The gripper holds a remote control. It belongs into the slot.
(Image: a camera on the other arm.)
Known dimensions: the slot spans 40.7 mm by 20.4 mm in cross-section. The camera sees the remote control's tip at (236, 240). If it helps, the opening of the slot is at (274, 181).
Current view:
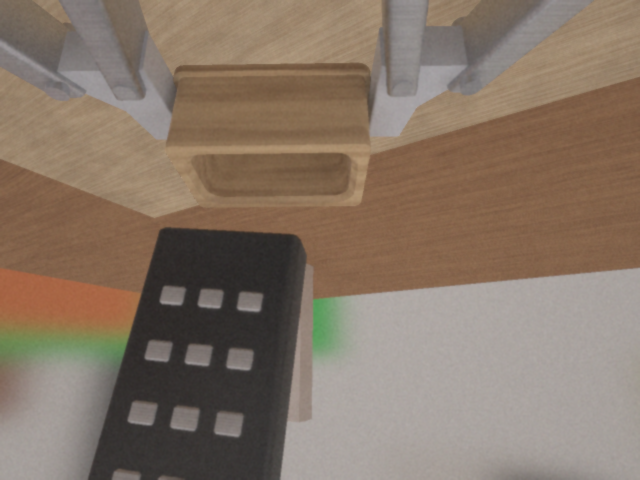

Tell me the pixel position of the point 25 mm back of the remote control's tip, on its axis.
(216, 339)
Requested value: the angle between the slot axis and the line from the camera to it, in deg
57
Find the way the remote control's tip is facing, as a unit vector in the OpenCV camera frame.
[0.10, -0.93, 0.37]
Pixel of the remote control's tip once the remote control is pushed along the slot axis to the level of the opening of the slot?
(241, 190)
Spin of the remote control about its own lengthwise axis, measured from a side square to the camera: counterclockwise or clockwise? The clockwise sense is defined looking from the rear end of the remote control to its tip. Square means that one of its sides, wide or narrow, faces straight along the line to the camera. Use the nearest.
counterclockwise
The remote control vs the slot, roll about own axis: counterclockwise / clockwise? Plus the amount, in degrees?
5° counterclockwise
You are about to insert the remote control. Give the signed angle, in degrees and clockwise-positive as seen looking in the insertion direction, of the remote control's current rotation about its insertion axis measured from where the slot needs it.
-5°
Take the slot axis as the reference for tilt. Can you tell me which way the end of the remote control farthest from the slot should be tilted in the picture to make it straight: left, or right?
Right
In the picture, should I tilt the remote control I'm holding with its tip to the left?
Yes
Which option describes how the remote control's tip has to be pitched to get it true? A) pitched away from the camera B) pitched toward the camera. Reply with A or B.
A
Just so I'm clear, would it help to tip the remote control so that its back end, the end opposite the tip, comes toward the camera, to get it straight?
Yes
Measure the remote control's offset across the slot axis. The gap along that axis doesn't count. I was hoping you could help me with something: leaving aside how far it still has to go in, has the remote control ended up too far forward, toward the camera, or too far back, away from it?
back
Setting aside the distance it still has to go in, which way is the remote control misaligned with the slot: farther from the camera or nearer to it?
Farther
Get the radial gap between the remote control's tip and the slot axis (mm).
10.6
